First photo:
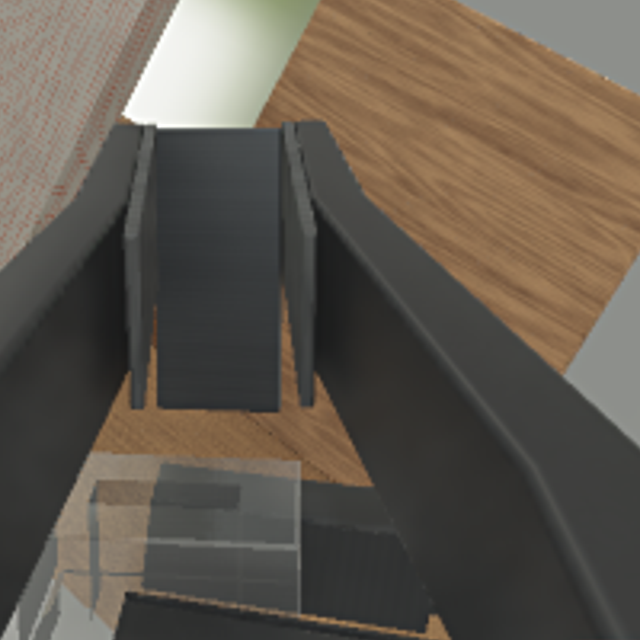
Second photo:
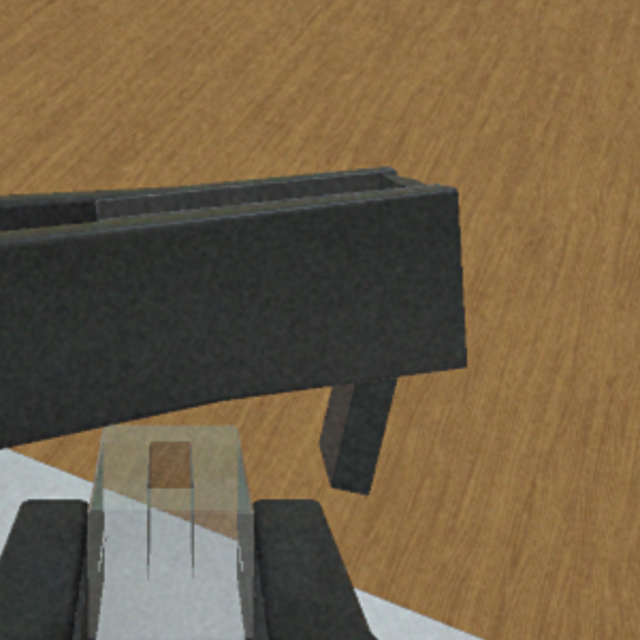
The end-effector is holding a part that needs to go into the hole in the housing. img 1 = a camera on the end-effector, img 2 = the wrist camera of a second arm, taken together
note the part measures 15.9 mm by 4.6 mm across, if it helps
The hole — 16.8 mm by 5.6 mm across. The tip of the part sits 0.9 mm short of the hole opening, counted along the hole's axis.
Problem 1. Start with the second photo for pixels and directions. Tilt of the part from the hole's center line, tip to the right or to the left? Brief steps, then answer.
Tip at (342, 469)
30 mm back along its center line: (398, 233)
If it were straight, that would be at (348, 229)
The difference has a component of 51.2 px to the right
At about 8.46 px/mm, that's 51.2 / 8.46 = 6.1 mm
Its tail end leans asin(6.1 / 30) = 12° that way, so its tip points to the left
Answer: left
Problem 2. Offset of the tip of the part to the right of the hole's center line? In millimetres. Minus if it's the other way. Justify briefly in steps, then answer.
Tip at (342, 469), hole at (170, 463)
Gap along the axis ≈ 0.9 mm
Pushed straight in, it lands at (341, 476)
Its miss has a component of 171.4 px to the right
Scale that way ≈ 7.99 px/mm
Offset = 171.4 / 7.99 = 21.5 mm
Answer: 21.5
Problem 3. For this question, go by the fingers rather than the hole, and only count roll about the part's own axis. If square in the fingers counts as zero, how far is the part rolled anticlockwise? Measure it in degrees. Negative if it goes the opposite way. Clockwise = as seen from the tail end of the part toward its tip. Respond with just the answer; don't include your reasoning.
-8
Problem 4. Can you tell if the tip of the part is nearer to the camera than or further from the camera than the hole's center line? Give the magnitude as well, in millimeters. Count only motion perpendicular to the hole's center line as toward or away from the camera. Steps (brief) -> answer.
The second photo: tip at (342, 469), hole at (170, 463)
The first photo: tip at (219, 406), hole at (165, 494)
Let g be the gap along the axis, d the offset away from the second photo's camera, and s the offset to the right in the second photo
s ≈ 21.5 mm
In the second photo it looks -0.7 mm out along the axis: 0.94 g + 0.35 d - 0.03 s = -0.7
In the first photo it looks 7.3 mm across the axis (right is positive): -0.98 d + 0.22 s = 7.3
Solving: g = 0.9 mm, d = -2.6 mm
Answer: 2.6 mm nearer
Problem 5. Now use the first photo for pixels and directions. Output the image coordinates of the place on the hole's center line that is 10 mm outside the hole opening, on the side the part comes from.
(164, 412)
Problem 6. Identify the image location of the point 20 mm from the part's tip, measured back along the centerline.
(220, 254)
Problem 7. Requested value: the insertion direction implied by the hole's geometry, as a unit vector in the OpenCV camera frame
[0.01, 0.97, 0.23]
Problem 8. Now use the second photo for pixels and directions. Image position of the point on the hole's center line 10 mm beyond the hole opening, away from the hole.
(170, 387)
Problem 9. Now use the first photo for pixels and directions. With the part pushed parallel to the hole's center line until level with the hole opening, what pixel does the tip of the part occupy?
(219, 413)
